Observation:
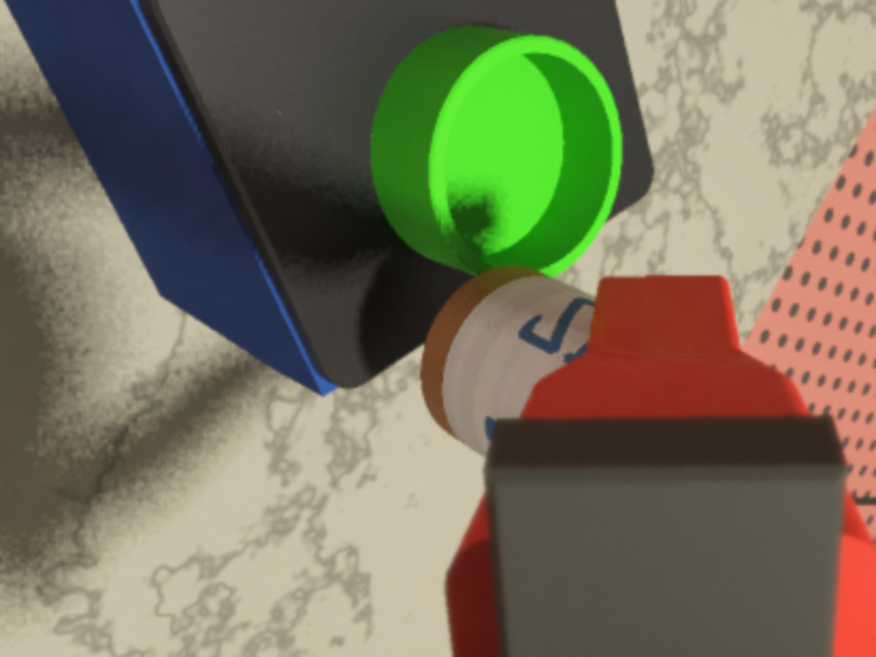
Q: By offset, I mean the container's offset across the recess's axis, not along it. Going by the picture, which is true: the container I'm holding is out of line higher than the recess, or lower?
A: lower
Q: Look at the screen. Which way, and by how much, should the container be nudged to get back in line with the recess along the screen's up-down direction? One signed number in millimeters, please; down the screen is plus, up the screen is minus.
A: -28 mm
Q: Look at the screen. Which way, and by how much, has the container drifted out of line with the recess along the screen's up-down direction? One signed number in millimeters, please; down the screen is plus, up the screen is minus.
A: +28 mm
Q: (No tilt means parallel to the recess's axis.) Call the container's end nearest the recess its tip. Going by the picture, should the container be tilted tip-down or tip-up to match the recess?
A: tip-down
